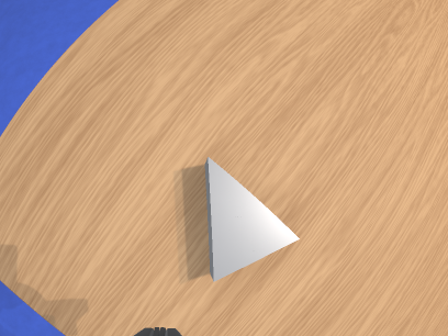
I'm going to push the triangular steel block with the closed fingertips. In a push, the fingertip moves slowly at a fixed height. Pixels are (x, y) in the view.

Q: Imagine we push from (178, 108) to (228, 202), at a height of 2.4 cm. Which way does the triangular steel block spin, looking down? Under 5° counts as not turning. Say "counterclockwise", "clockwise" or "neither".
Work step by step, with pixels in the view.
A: In the view, it goes mostly down.
The center of mass is at (238, 225).
The push's line passes through the center of mass.
Pushing down, through the center of mass, slides it with almost no turn.
Answer: neither
